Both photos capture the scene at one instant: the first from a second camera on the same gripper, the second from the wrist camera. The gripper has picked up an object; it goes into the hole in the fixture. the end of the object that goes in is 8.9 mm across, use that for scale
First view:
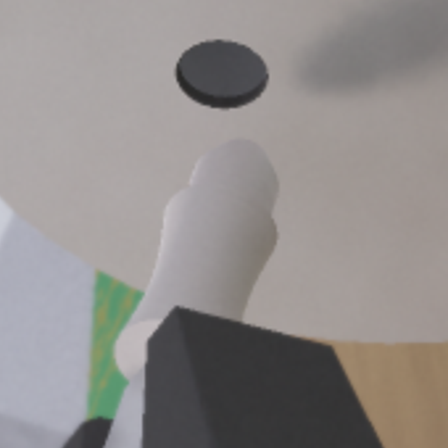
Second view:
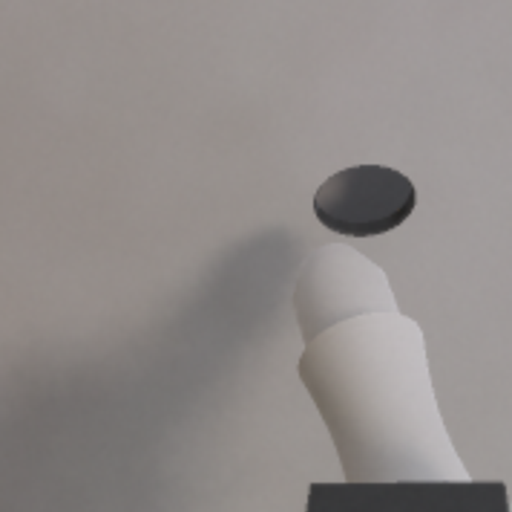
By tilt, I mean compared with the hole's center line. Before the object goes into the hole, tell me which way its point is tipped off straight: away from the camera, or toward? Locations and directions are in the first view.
Away
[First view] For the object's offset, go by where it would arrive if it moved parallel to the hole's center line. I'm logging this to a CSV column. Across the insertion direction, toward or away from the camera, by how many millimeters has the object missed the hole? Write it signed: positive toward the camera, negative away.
-3.1
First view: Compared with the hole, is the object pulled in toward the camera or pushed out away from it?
Pushed out
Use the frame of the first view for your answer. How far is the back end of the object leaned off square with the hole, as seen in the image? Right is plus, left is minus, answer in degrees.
-9°
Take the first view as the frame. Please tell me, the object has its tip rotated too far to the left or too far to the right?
Too far to the right.
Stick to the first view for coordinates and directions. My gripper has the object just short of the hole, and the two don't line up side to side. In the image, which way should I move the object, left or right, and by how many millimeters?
Left, 3.1 mm
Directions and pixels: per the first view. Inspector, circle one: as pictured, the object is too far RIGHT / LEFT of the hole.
Right
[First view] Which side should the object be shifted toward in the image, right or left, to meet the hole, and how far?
Left, 3.1 mm
